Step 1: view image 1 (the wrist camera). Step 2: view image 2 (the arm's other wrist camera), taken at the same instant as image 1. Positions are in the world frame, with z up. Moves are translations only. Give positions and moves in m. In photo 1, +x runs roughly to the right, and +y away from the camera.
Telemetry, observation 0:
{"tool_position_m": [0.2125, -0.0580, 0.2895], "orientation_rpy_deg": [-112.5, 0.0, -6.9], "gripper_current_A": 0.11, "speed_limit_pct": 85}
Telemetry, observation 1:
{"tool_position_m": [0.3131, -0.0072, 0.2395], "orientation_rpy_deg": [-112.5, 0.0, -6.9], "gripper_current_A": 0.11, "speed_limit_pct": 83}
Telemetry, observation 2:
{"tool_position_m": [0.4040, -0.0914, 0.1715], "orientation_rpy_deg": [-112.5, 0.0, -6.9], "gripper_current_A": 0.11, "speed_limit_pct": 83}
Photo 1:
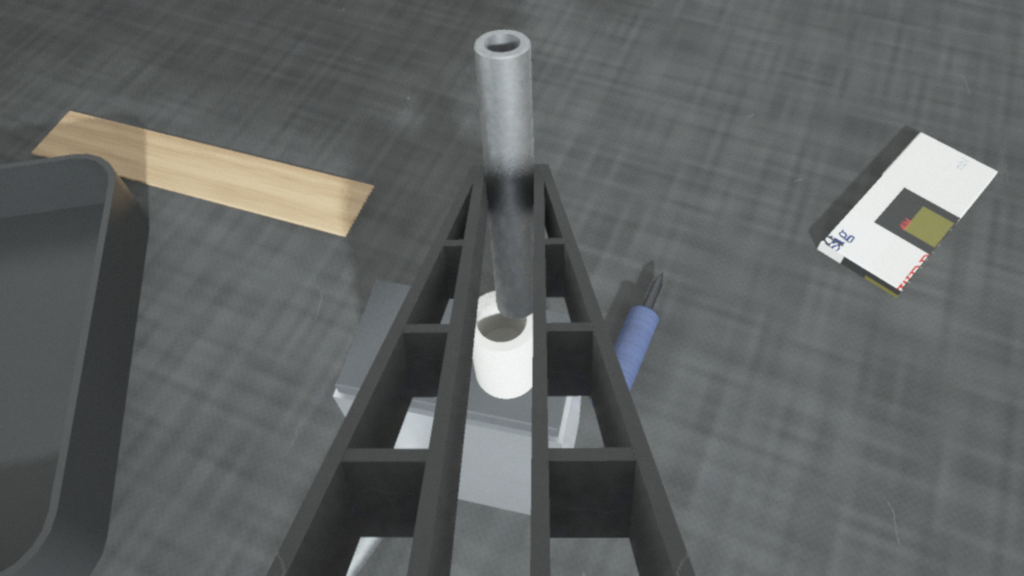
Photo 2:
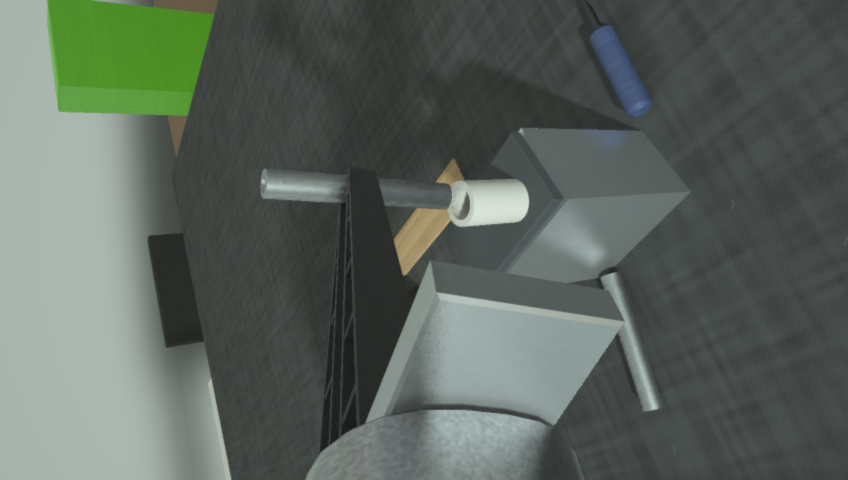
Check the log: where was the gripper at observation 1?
[0.3131, -0.0072, 0.2395]
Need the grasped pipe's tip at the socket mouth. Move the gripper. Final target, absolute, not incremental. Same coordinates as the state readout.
[0.4003, -0.0906, 0.1638]
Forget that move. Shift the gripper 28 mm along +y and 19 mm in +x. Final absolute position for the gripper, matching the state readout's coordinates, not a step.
[0.4230, -0.0634, 0.1715]
